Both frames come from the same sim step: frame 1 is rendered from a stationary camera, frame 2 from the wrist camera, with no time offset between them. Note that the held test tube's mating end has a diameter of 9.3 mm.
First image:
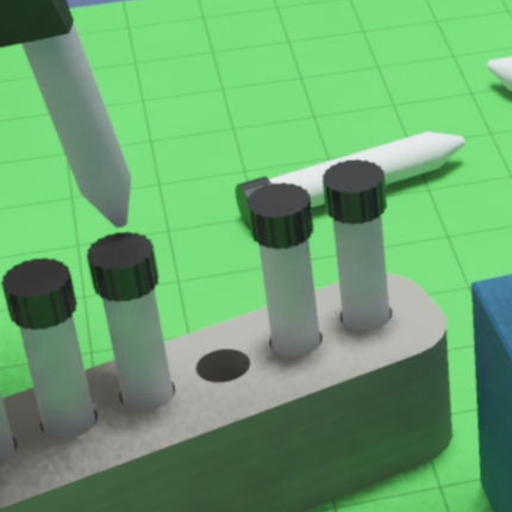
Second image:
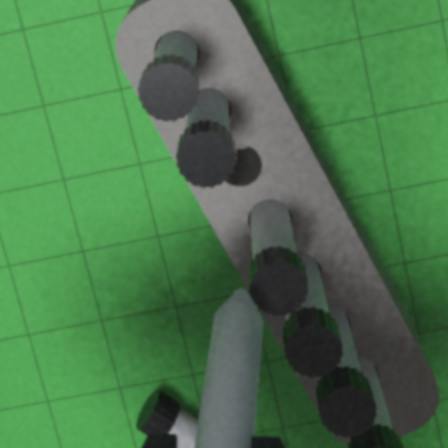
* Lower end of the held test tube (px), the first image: (121, 224)
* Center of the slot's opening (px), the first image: (223, 365)
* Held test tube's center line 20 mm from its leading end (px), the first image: (83, 125)
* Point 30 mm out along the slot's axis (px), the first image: (202, 235)
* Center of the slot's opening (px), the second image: (239, 165)
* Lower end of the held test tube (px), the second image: (241, 293)
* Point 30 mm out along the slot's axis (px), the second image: (242, 220)
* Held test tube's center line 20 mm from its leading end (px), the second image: (233, 368)
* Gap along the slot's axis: 32.8 mm
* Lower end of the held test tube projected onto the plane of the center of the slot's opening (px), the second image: (238, 222)
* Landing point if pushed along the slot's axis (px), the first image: (148, 368)
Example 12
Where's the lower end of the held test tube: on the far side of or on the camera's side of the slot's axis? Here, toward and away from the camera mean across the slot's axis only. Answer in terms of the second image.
Far side
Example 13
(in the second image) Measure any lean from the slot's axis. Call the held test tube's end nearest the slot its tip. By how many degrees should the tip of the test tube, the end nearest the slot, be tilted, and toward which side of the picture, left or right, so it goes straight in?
6° to the left
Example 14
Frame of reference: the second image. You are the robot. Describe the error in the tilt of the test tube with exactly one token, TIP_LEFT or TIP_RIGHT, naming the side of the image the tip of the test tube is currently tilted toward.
TIP_RIGHT
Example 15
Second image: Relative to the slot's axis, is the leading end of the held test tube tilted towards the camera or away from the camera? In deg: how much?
Towards, 10 degrees
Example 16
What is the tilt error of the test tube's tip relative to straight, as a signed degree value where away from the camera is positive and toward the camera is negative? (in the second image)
-10°
